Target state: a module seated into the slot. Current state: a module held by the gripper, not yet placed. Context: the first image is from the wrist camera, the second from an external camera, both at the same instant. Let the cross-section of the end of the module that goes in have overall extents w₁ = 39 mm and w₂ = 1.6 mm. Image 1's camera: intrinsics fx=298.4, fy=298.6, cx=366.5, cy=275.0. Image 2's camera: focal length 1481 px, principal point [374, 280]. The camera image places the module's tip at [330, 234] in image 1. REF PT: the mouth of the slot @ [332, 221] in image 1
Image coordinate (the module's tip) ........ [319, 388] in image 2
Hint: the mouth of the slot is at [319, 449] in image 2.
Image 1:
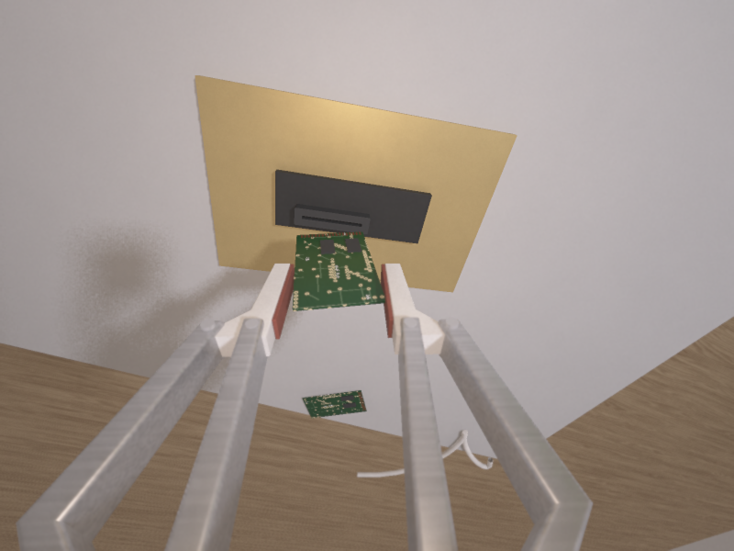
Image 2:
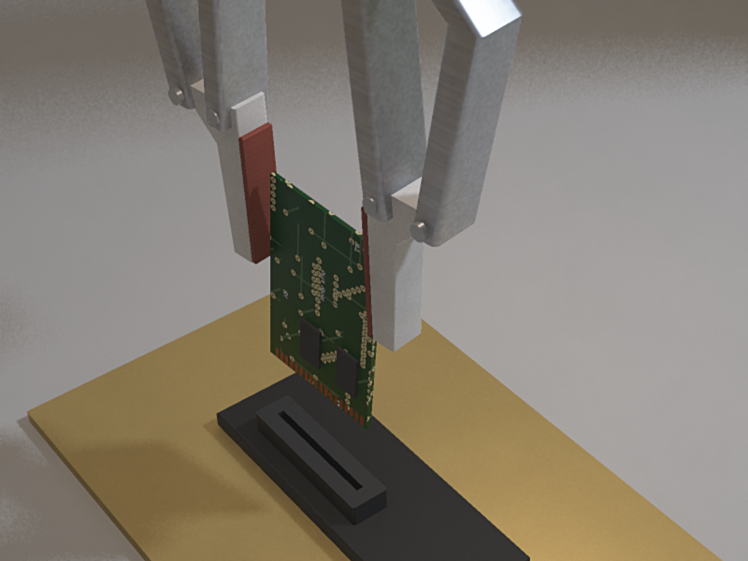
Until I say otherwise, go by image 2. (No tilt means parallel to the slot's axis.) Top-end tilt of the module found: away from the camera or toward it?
The top end is tilted 6° toward the camera.
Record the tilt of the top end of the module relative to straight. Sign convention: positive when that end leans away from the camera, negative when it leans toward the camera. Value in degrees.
-6°
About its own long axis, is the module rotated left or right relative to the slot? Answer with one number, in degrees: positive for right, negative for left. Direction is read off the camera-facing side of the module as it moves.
8
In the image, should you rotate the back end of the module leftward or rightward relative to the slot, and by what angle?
Leftward, 4°
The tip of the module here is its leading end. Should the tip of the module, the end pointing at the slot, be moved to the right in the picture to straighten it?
Yes
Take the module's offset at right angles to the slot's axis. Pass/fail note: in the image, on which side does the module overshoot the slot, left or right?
Right
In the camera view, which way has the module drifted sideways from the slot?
To the right
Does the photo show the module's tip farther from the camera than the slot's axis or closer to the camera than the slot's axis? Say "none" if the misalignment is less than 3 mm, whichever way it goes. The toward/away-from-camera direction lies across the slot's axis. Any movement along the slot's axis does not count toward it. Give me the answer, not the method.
none
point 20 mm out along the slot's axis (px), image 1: [330, 235]
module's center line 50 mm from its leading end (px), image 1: [337, 283]
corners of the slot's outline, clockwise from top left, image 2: [277, 413], [283, 410], [363, 487], [356, 490]
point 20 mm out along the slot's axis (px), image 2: [314, 398]
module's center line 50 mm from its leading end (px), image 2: [323, 257]
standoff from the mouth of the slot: 23 mm
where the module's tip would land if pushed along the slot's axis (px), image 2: [324, 446]
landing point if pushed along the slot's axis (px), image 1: [332, 219]
